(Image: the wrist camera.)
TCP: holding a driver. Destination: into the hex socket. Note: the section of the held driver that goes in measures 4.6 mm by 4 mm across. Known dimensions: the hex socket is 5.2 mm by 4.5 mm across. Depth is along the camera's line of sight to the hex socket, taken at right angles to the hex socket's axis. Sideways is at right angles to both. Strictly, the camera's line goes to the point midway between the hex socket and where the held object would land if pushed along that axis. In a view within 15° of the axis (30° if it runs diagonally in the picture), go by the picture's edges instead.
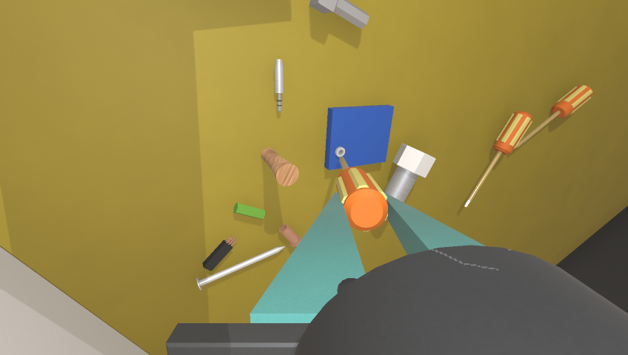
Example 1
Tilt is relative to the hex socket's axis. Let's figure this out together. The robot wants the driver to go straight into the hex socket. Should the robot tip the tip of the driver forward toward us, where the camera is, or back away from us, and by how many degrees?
Forward toward us, 27 degrees.

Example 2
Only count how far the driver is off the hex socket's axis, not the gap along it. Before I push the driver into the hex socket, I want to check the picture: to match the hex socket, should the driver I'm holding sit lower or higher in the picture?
higher

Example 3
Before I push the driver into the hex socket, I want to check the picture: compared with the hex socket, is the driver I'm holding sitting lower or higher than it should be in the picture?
lower

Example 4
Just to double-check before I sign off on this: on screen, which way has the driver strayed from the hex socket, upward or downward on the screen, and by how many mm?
Downward, 4.4 mm
